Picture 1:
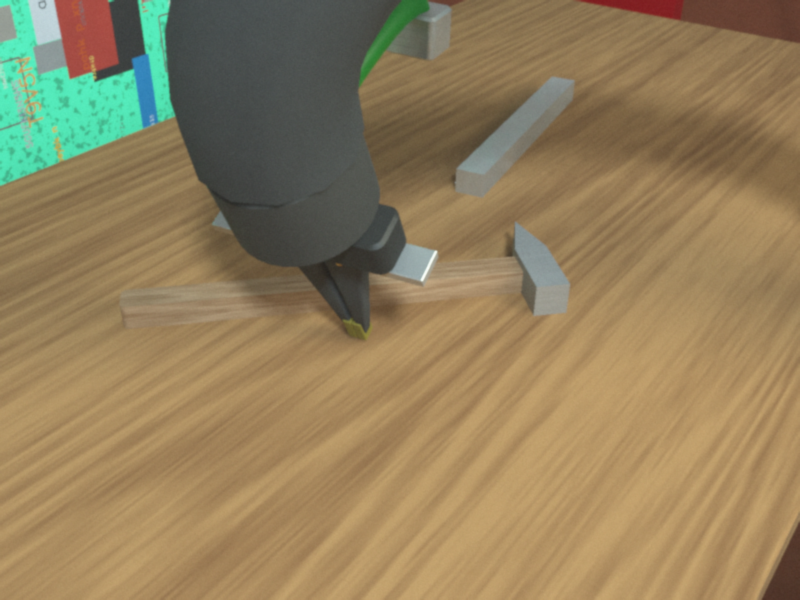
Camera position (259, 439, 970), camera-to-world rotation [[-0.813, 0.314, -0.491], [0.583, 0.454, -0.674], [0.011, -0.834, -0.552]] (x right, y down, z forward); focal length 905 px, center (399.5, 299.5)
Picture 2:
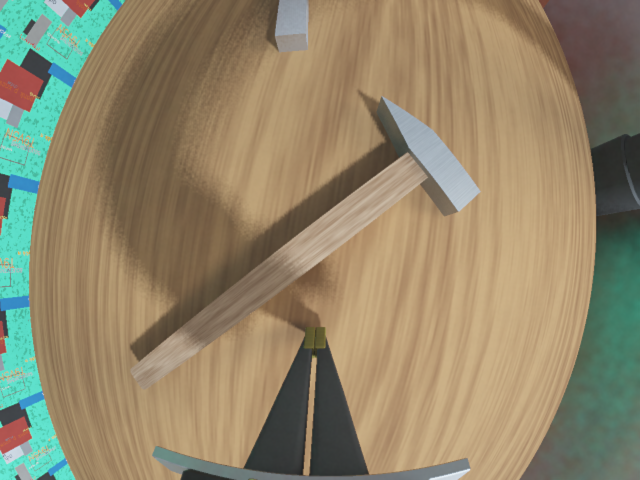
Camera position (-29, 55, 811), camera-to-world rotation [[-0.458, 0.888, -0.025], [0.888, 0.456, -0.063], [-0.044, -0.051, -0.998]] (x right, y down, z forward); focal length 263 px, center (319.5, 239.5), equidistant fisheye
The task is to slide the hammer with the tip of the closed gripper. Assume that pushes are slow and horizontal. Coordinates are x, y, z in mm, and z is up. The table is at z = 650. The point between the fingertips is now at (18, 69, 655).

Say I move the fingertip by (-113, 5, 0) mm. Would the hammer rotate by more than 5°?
Yes.

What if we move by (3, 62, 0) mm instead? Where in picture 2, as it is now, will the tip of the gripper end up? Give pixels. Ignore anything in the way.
(399, 375)

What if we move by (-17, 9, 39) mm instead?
(345, 334)
